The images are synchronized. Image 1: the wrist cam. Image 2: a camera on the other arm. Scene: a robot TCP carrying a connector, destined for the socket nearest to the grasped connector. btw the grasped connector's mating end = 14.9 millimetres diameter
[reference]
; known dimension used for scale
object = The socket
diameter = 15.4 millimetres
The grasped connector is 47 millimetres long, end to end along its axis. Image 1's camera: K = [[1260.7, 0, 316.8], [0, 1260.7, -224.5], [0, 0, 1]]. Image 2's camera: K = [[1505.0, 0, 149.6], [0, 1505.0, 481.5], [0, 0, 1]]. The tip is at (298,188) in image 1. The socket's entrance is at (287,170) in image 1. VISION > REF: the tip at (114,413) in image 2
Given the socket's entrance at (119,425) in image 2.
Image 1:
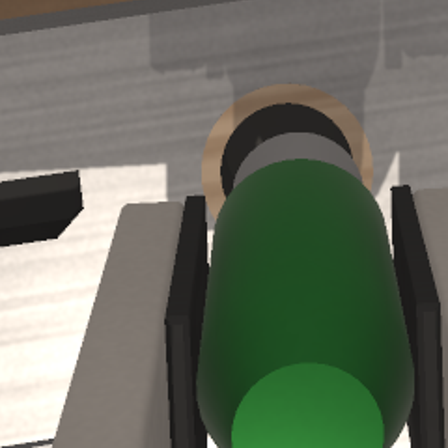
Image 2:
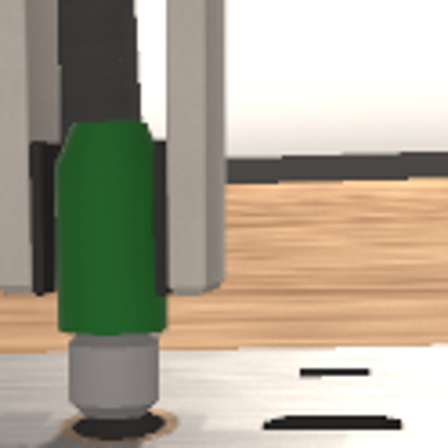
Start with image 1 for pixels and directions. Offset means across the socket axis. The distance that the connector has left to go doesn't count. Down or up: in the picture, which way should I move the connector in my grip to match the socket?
up
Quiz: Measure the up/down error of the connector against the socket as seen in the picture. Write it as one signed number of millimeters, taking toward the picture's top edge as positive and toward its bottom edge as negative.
-2 mm
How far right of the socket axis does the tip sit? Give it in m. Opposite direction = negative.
0.001
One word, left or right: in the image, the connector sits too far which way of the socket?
right
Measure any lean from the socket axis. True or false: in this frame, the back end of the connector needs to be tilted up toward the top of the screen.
True
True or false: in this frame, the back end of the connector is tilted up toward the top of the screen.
False
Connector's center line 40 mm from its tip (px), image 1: (305,386)
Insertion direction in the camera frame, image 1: [-0.03, 0.08, 1.00]
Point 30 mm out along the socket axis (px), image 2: (107,244)
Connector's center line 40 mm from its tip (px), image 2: (110,166)
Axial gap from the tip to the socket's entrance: 0.001 m
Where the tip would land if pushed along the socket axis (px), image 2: (115,421)
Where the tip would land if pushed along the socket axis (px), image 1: (297,185)
